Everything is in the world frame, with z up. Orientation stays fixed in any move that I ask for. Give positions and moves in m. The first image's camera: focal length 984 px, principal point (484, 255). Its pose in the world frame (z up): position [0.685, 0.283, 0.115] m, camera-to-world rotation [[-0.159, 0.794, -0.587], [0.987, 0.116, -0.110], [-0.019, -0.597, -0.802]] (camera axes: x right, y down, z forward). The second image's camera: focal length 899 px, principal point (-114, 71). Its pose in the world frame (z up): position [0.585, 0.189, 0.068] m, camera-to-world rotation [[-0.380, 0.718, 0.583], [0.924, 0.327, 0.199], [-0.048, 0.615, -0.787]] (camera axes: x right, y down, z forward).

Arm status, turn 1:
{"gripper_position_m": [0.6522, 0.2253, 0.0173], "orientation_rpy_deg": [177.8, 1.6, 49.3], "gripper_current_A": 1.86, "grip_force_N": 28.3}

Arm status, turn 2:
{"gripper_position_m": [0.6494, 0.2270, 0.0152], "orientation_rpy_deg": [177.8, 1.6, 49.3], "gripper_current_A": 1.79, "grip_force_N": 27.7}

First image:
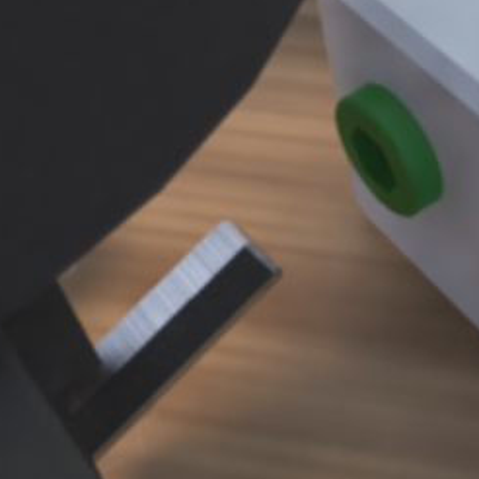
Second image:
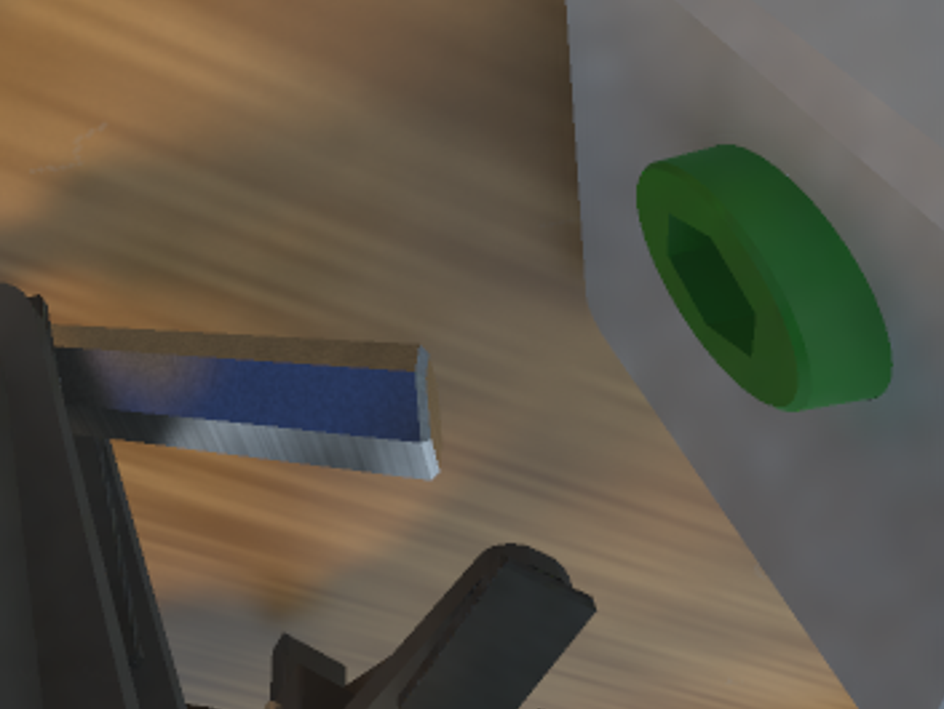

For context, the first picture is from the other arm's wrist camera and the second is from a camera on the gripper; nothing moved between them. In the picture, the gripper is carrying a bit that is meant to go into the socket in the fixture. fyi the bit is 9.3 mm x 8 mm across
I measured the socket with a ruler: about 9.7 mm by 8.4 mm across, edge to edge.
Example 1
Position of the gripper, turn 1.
[0.6522, 0.2253, 0.0173]
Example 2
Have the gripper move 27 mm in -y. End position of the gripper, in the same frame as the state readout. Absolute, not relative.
[0.6494, 0.2000, 0.0152]
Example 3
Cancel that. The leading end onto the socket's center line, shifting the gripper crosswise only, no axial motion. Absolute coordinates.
[0.6468, 0.2240, 0.0124]
